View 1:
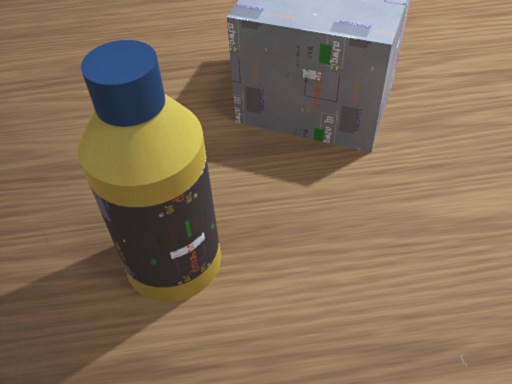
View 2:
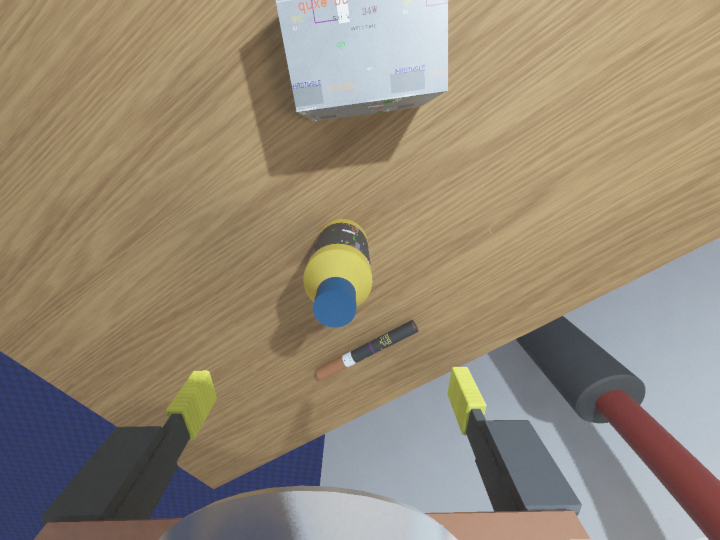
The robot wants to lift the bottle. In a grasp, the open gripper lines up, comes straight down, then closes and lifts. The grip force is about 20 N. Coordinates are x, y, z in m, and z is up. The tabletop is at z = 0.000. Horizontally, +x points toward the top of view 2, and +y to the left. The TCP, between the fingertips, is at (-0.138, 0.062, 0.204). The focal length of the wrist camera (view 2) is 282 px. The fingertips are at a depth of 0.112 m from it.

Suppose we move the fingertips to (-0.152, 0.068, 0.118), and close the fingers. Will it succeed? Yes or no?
Yes

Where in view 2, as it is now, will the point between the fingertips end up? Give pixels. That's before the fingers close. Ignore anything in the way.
(333, 302)

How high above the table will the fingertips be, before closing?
0.118 m
